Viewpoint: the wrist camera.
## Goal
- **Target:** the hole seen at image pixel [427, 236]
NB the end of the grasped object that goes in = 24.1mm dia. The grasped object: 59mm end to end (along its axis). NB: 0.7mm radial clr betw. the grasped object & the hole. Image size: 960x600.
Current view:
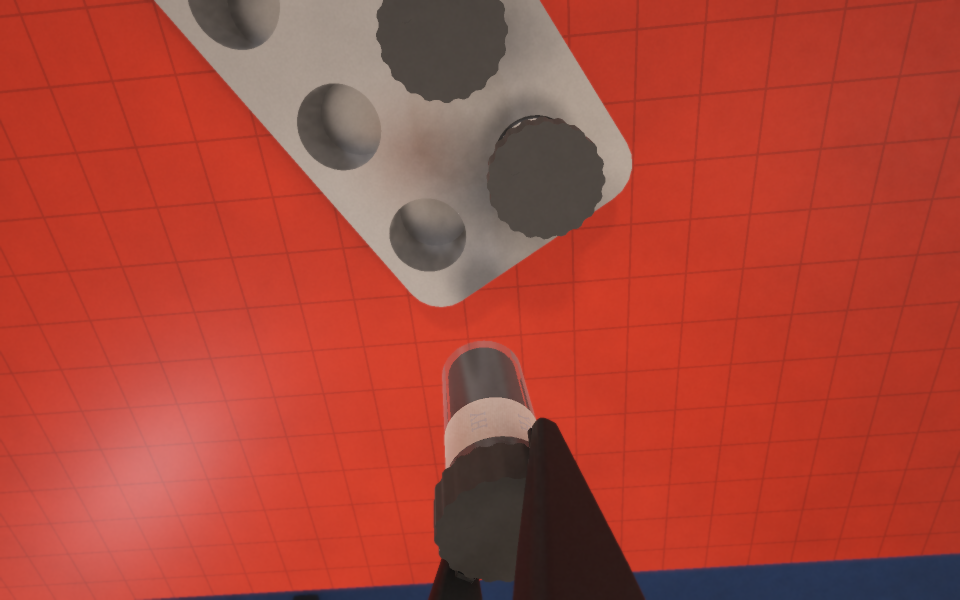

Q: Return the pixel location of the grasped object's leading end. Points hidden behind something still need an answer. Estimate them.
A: [481, 373]

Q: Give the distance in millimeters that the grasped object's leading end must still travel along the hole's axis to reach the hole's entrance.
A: 31 mm

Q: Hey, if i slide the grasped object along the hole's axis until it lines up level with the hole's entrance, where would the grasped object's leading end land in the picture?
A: [481, 325]

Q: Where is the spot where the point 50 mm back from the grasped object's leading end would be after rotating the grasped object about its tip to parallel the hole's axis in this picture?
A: [480, 499]

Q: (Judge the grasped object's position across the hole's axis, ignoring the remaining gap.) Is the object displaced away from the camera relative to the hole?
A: Yes

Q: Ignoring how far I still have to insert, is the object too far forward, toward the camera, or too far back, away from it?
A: It's too far back.

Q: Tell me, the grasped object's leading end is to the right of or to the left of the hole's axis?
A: Right

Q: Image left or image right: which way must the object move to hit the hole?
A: Image left

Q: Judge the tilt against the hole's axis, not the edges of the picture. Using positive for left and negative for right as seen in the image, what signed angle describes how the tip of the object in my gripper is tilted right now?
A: 5°

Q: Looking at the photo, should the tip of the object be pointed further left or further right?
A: It should be pointed further right.

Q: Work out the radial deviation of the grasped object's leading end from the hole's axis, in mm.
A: 38 mm
